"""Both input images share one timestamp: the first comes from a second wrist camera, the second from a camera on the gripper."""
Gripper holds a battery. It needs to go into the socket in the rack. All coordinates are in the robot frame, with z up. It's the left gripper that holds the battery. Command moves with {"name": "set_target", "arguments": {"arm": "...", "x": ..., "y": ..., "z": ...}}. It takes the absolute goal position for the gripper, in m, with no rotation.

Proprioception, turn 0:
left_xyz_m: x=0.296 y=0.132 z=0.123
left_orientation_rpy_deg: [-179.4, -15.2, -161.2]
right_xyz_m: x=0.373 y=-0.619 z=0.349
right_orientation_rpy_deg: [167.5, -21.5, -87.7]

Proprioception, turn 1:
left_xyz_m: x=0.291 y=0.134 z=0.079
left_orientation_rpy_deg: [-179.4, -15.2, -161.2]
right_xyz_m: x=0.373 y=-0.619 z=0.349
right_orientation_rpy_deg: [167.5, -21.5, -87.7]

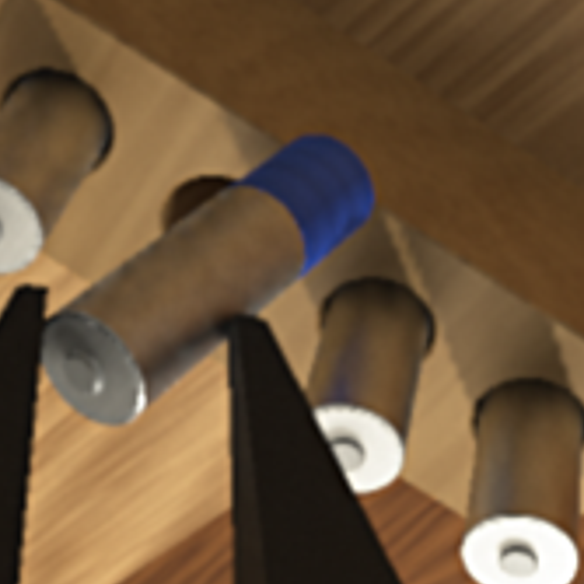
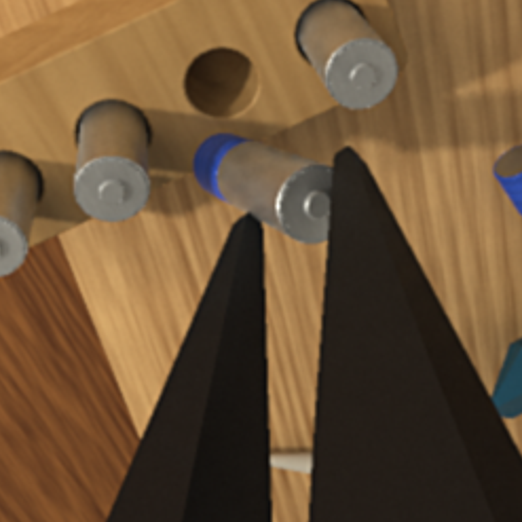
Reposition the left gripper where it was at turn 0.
{"name": "set_target", "arguments": {"arm": "left", "x": 0.296, "y": 0.132, "z": 0.123}}
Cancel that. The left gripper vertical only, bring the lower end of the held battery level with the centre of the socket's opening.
{"name": "set_target", "arguments": {"arm": "left", "x": 0.291, "y": 0.134, "z": 0.077}}
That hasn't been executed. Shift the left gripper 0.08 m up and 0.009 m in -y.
{"name": "set_target", "arguments": {"arm": "left", "x": 0.291, "y": 0.125, "z": 0.159}}
